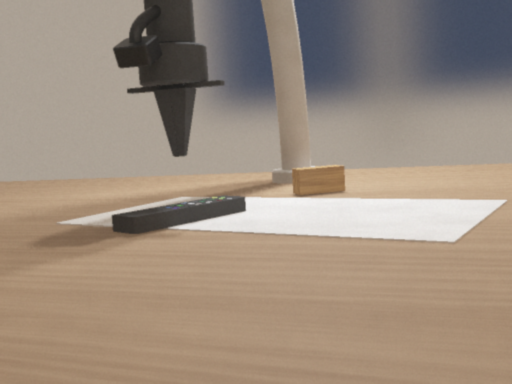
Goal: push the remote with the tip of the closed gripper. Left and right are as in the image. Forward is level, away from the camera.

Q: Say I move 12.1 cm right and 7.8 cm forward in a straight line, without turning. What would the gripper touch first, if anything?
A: Nothing
